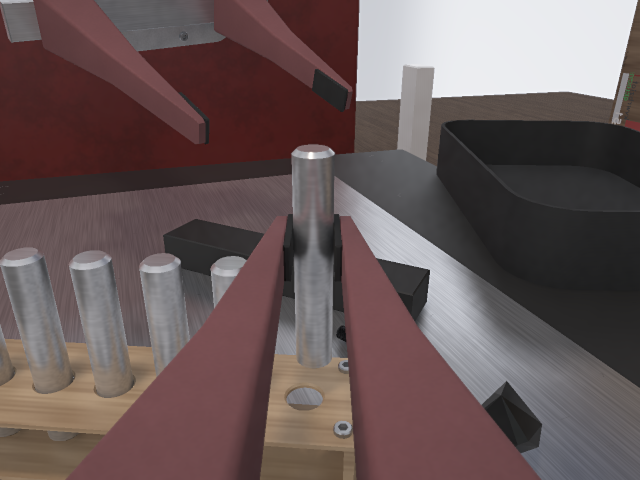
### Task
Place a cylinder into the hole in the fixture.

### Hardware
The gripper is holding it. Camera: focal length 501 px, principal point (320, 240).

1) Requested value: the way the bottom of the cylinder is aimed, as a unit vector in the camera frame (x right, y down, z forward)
[0.00, 0.91, 0.40]
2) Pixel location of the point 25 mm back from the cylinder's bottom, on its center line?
(313, 287)
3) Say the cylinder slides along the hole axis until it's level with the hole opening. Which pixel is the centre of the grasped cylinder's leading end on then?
(314, 384)
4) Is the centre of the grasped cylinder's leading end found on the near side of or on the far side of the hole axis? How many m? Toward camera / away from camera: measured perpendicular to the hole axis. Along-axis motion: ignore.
0.0050 m to the far side
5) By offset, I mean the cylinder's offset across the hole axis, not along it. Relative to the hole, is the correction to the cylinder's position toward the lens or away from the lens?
Toward the lens
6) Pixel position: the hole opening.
(304, 396)
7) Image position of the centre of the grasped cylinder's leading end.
(314, 360)
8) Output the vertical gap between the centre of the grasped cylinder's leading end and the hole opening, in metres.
0.0094
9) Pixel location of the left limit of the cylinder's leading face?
(300, 360)
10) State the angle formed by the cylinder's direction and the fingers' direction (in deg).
90
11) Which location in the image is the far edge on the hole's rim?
(304, 383)
